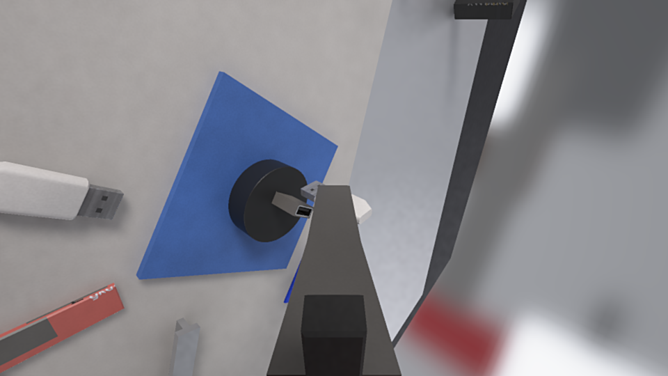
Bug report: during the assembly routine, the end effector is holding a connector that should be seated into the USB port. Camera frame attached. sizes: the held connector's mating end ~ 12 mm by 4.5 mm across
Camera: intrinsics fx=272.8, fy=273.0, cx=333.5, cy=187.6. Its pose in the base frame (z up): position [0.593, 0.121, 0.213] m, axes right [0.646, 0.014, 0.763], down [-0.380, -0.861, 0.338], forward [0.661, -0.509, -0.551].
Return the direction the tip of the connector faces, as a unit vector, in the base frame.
[0.03, 0.00, -1.00]
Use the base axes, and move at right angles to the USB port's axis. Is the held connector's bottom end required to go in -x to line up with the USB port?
Yes
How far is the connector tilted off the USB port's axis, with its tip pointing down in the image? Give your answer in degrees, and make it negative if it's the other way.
-1
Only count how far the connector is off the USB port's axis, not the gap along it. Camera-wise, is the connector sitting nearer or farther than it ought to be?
nearer
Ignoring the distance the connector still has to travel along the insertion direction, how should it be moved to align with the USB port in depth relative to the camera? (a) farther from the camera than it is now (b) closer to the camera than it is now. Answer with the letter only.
a
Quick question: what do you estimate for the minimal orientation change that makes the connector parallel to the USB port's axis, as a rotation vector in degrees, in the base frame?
[0, 1, 0]
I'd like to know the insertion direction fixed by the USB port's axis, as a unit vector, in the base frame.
[0.00, 0.00, -1.00]
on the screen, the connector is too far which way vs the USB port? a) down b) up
b
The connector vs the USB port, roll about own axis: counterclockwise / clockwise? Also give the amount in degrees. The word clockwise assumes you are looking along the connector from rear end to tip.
Counterclockwise, 37°
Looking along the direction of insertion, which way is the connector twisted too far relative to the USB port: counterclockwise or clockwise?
counterclockwise
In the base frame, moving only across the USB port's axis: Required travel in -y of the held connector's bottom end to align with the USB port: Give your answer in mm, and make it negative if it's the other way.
14
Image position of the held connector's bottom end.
(308, 187)
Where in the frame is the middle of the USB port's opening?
(304, 211)
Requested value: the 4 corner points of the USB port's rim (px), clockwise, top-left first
(299, 206), (312, 209), (308, 216), (295, 214)
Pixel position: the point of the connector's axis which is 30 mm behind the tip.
(350, 208)
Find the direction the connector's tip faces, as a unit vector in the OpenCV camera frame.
[-0.75, -0.35, 0.57]
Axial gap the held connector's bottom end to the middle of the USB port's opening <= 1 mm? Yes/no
Yes
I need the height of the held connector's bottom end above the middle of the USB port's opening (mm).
0 mm
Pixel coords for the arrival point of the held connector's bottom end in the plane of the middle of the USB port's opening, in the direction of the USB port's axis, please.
(308, 187)
